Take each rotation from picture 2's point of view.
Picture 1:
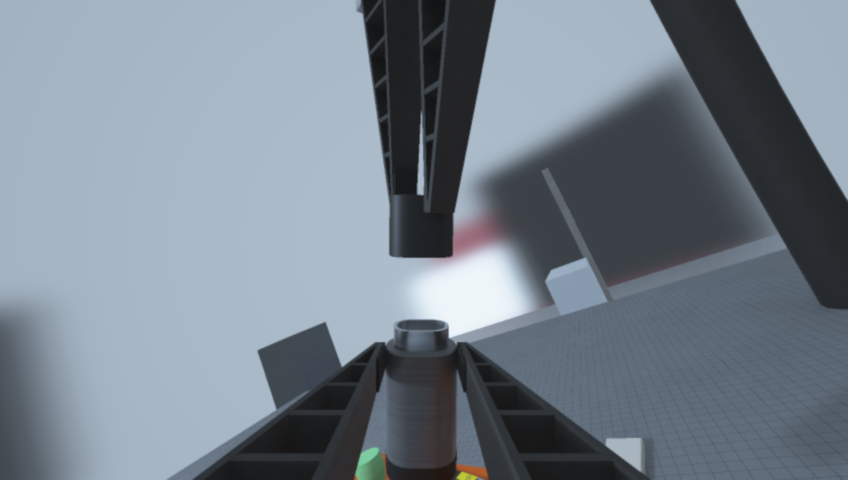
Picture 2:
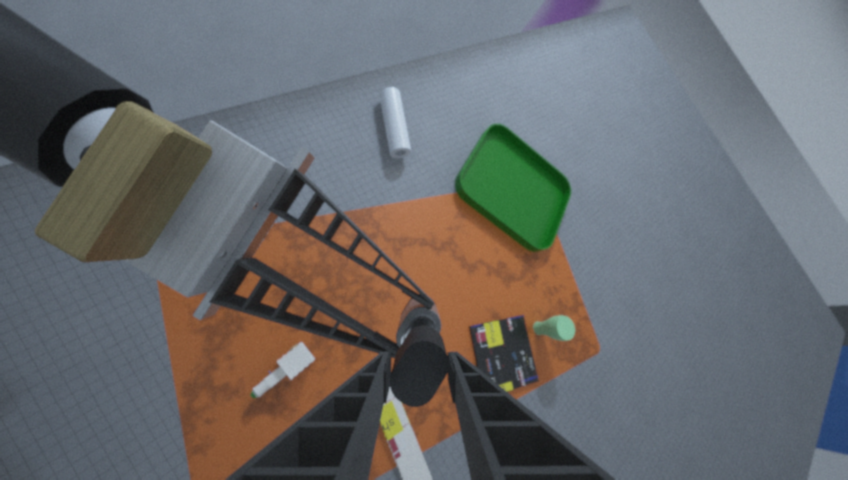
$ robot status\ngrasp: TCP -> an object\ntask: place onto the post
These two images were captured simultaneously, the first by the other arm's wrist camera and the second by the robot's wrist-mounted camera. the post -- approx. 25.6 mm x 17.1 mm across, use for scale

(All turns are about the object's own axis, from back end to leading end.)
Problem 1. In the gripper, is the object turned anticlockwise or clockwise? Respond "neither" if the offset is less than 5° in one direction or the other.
Clockwise
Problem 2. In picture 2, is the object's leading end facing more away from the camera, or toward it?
Away
